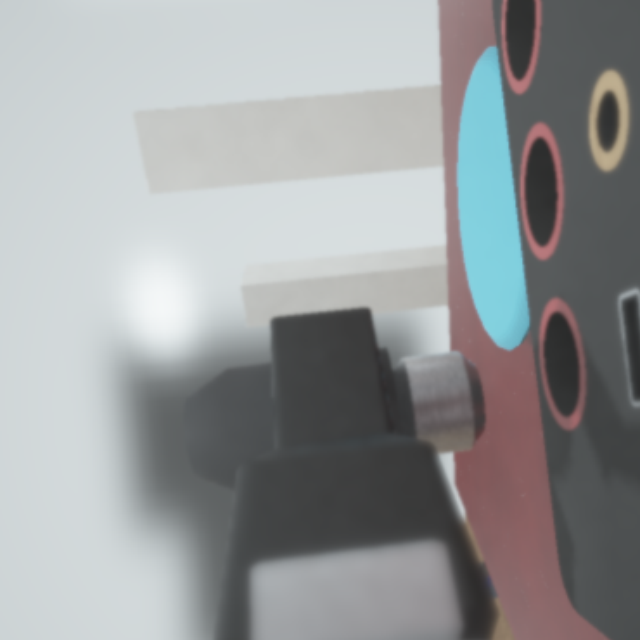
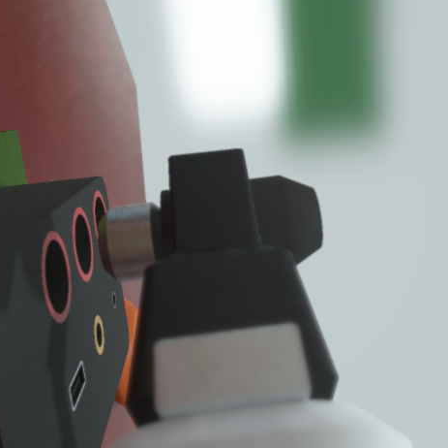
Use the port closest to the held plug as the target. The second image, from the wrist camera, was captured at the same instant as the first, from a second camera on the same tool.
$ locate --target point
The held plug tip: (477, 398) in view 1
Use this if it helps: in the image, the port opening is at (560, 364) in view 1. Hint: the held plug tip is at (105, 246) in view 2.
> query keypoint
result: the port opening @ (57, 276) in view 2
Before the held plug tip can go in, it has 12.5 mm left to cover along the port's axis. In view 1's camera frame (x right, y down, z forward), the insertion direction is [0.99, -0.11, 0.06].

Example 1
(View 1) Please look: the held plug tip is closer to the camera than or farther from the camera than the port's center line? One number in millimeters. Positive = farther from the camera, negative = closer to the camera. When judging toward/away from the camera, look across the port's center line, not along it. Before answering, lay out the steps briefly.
View 1: tip at (477, 398), port at (560, 364)
View 2: tip at (105, 246), port at (57, 276)
Let g be the gap along the axis, d the offset away from view 1's camera, and s the offset downward in view 1
s ≈ 3.9 mm
In view 1 it looks 14.0 mm out along the axis: 0.95 g + 0.32 d - 0.01 s = 14.0
In view 2 it looks -5.3 mm across the axis (down is positive): -0.96 d + 0.28 s = -5.3
Solving: g = 12.5 mm, d = 6.7 mm
=> 6.7
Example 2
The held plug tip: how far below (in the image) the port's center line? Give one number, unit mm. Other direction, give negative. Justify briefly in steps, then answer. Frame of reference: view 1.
Tip at (477, 398), port at (560, 364)
Gap along the axis ≈ 12.5 mm
Pushed straight in, it lands at (550, 389)
Its miss has a component of 24.1 px down in the image
Scale that way ≈ 6.14 px/mm
Offset = 24.1 / 6.14 = 3.9 mm
=> 3.9
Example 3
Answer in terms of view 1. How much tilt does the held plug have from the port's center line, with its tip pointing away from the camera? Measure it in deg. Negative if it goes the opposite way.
-1
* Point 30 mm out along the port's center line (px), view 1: (372, 385)
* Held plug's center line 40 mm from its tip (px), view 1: (237, 431)
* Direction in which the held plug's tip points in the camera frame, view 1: [0.99, -0.13, 0.04]
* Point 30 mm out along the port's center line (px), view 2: (188, 260)
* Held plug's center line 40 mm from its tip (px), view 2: (284, 222)
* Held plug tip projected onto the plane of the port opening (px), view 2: (47, 253)
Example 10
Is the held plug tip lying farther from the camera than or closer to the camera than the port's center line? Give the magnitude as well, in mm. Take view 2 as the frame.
Closer, 5.5 mm
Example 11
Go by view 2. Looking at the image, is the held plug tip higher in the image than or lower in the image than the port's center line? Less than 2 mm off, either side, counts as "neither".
Higher
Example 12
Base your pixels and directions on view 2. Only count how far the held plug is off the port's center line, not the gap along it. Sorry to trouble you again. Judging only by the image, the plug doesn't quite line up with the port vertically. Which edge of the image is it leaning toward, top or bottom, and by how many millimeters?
Top, 5.4 mm
